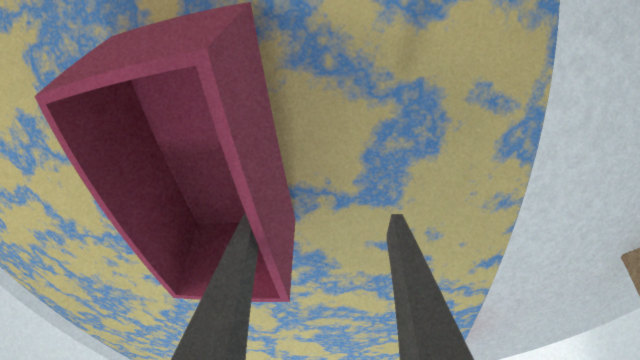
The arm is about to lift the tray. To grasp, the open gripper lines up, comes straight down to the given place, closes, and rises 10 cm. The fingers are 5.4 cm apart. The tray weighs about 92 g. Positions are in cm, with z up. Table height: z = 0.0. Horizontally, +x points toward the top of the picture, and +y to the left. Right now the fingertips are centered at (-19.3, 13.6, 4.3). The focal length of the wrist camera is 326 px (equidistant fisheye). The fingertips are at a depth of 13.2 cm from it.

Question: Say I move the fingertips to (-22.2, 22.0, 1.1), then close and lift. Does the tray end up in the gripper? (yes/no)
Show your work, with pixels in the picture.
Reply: Open fingertips: (138, 208) and (220, 211)
Their height above the table: 1.1 cm
Way in: clear.
The fingers overlap it by 4.3 cm from their tips.
Width at the pads: 0.5 cm
Once gripped, the pads press on it head-on.
Weight: about 92 g
Center of mass: (199, 168), 4.9 cm horizontally from the middle of where it's gripped
The pads can hold that.
Answer: yes

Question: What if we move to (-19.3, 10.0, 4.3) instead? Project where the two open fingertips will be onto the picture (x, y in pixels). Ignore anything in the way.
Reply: (343, 225) and (466, 222)

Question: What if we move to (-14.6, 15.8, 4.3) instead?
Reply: (175, 131) and (339, 127)

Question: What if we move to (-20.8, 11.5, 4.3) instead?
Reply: (308, 247) and (426, 245)

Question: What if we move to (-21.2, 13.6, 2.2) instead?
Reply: (268, 216) and (377, 216)

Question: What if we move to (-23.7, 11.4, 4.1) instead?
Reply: (311, 275) and (413, 273)

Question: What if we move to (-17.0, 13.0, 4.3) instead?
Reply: (265, 184) and (414, 184)

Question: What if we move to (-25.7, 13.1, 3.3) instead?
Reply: (284, 279) and (376, 279)
